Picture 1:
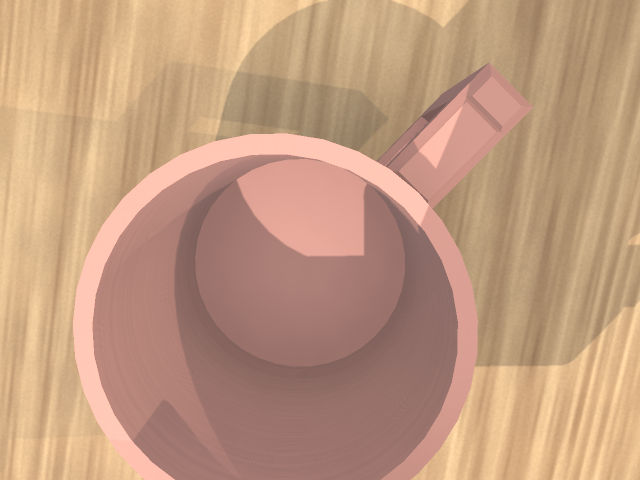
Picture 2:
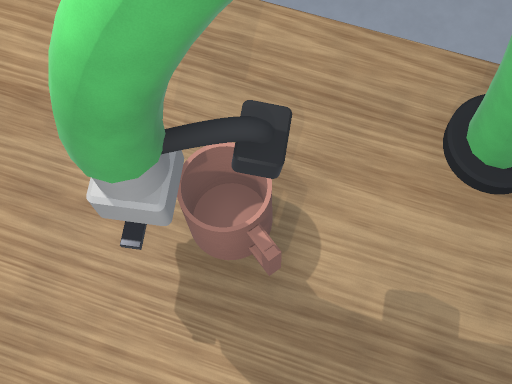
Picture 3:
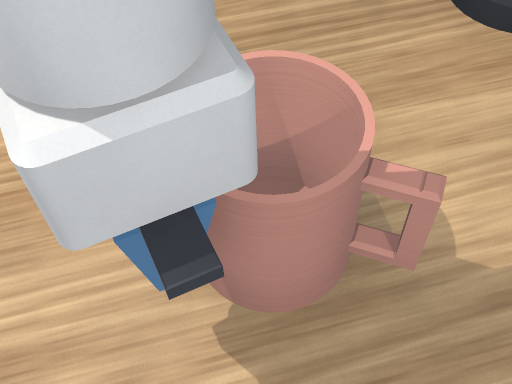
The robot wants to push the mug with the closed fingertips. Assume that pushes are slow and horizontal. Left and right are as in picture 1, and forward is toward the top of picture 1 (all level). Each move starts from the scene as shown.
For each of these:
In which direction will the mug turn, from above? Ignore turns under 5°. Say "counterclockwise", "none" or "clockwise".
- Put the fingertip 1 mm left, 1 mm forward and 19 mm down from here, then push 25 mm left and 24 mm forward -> clockwise
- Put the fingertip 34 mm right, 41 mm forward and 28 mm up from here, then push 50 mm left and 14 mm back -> clockwise
